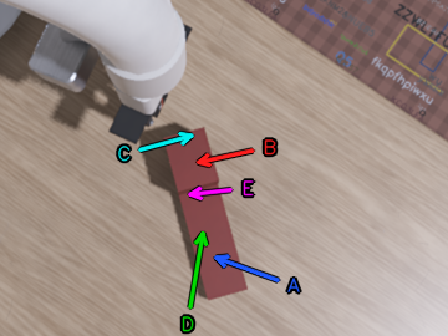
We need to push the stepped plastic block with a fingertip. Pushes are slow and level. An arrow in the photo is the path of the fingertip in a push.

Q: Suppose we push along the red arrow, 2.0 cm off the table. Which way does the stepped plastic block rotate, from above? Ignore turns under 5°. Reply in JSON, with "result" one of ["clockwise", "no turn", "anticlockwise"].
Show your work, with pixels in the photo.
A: The push goes from (252, 150) to (198, 162).
In the photo, it goes mostly left.
The center of mass is at (200, 194).
The push's line passes above the center of mass.
Pushing left, above the center of mass, turns it counterclockwise.
Answer: {"result": "anticlockwise"}
